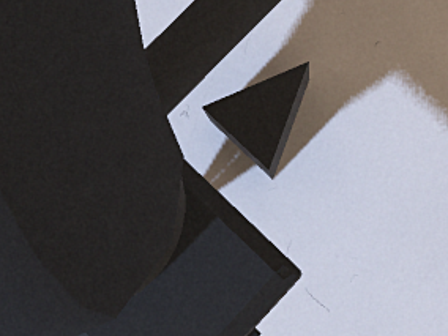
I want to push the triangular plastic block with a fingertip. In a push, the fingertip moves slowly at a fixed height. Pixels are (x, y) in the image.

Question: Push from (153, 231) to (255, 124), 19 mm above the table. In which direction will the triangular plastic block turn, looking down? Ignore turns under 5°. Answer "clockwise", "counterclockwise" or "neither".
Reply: neither
